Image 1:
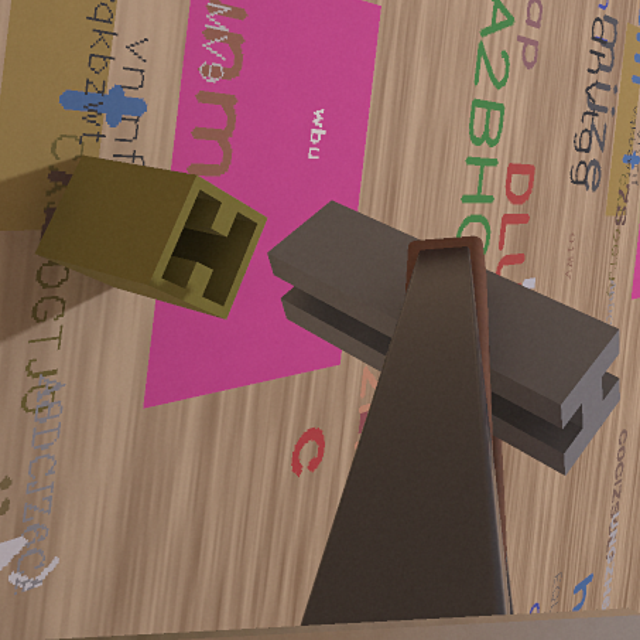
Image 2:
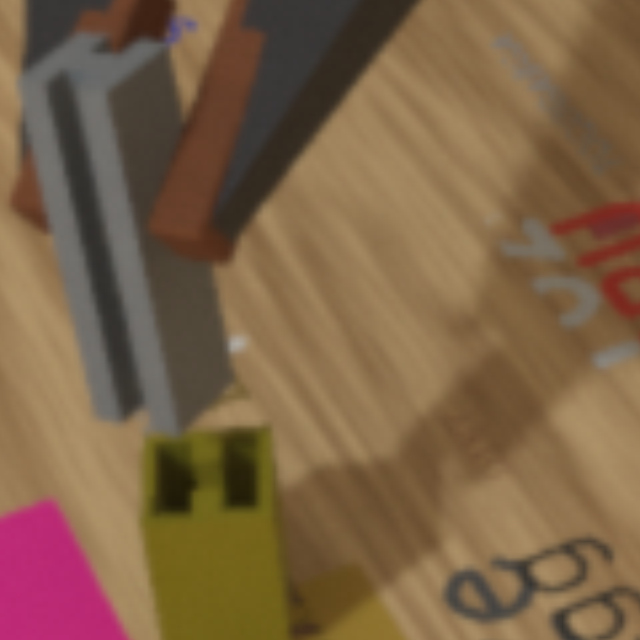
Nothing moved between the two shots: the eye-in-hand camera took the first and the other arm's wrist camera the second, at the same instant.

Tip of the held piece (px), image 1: (309,259)
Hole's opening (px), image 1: (212,249)
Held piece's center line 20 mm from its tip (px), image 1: (439,324)
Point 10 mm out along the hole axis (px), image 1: (270,262)
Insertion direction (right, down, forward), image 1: [-0.84, -0.09, 0.54]
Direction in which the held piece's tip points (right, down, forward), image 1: [-0.79, -0.28, 0.54]
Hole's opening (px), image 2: (206,474)
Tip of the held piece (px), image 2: (165,400)
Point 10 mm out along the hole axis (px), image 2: (195,407)
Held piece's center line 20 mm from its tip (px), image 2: (129,234)
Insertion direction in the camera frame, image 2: [0.07, 0.74, 0.67]
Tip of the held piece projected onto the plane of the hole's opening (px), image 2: (181,489)
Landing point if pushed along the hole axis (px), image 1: (232,242)

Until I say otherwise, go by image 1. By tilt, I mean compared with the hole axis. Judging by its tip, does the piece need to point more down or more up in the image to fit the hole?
down

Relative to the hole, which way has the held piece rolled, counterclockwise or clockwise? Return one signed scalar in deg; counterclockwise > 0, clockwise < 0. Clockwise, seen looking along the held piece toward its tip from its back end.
-31

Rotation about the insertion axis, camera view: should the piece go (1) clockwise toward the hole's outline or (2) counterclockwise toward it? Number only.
2

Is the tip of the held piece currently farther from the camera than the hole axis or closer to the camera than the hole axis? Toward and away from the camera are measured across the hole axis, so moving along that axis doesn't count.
Farther

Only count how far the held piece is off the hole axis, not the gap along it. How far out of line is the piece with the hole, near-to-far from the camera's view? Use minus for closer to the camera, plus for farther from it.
+3 mm

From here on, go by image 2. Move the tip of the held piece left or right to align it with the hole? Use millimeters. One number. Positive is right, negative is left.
3

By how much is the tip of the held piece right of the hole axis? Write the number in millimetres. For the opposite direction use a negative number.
-3
